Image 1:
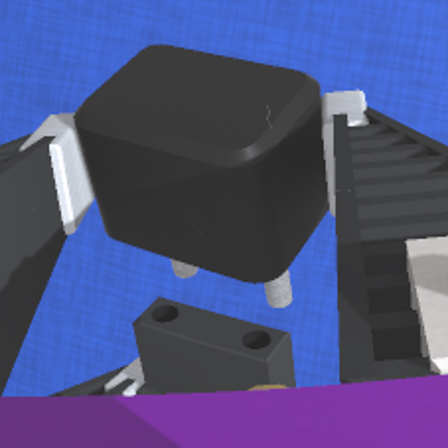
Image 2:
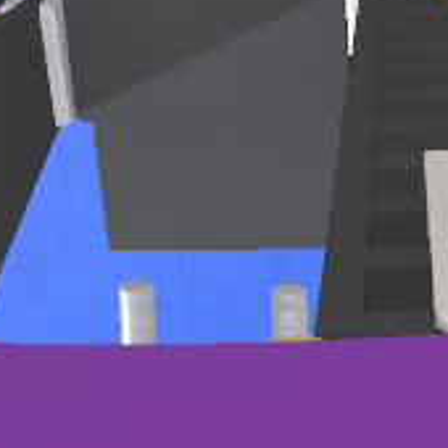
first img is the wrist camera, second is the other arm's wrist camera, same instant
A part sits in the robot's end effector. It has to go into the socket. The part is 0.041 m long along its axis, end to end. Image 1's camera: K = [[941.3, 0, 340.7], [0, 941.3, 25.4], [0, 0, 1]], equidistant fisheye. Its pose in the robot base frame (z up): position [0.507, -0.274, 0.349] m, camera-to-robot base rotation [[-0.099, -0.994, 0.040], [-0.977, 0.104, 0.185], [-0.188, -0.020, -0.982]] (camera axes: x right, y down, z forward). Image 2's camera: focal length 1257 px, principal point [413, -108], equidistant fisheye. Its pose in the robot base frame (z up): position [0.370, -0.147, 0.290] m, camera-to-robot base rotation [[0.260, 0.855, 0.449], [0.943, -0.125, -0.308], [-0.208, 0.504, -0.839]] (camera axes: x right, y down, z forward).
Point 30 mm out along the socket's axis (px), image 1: [188, 182]
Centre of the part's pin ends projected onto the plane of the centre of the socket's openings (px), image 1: [236, 321]
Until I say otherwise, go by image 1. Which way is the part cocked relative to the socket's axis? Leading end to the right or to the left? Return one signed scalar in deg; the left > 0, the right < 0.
-3.3
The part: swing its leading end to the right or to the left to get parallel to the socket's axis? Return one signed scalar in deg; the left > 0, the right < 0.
+3.3
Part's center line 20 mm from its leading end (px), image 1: [214, 199]
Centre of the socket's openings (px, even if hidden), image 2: [232, 236]
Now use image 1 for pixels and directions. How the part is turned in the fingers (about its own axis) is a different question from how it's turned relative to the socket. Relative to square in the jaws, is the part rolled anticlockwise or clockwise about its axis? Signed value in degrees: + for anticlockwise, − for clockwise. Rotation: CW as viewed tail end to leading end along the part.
-27.5
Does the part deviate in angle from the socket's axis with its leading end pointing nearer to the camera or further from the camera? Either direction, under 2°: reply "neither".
Further
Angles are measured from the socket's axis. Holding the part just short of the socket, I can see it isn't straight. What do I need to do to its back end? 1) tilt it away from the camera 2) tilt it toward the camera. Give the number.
1
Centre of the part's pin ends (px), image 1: [232, 286]
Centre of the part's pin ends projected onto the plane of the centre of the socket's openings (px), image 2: [205, 226]
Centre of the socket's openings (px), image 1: [209, 326]
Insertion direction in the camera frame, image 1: [0.05, 0.94, 0.35]
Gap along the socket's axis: 8 mm
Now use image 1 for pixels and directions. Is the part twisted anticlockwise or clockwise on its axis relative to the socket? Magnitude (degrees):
1.4° clockwise
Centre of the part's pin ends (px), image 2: [211, 286]
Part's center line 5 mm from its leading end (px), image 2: [213, 324]
